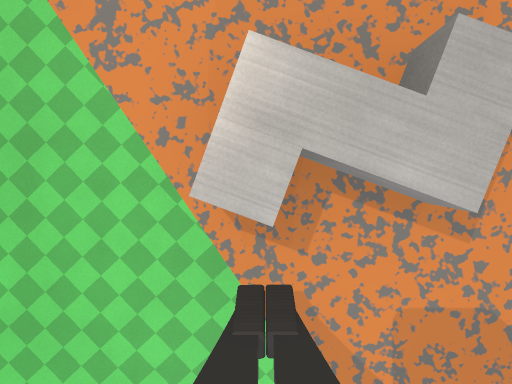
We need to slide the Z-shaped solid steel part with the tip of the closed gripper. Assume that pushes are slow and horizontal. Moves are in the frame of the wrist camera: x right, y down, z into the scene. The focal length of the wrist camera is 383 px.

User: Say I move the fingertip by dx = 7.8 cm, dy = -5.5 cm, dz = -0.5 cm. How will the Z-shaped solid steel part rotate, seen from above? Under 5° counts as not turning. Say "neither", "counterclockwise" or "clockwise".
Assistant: counterclockwise
